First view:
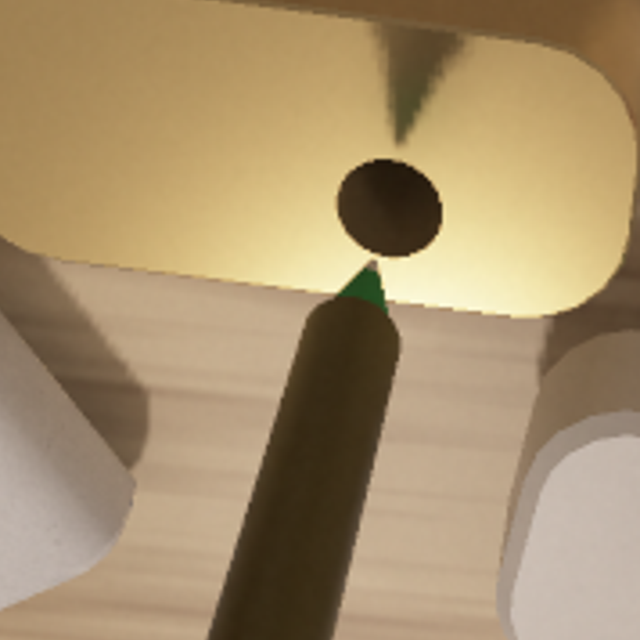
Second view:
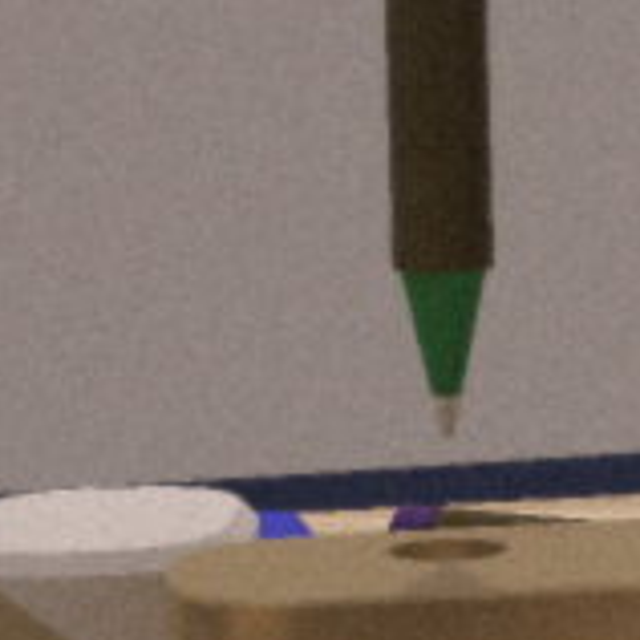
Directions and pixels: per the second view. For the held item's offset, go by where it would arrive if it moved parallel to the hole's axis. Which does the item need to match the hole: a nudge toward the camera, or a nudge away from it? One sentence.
It needs a nudge toward the camera.
